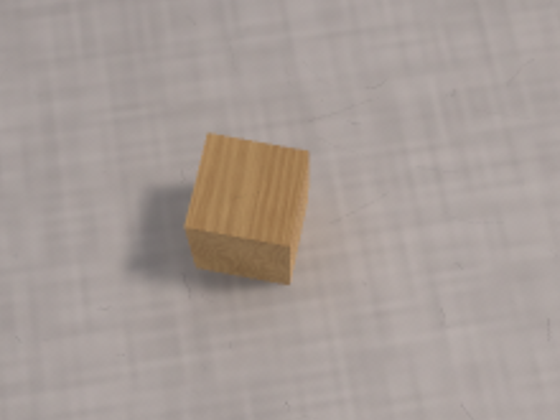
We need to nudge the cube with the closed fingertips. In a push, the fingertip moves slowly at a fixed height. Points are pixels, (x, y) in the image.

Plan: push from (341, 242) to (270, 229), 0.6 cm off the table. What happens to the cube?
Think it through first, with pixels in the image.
In the image, it goes mostly left.
The center of mass is at (250, 212). Projected to the push's height, it's at (252, 226).
The push's line passes through the center of mass.
Pushing left, through the center of mass, slides it with almost no turn.
Answer: It slides along with almost no turn.
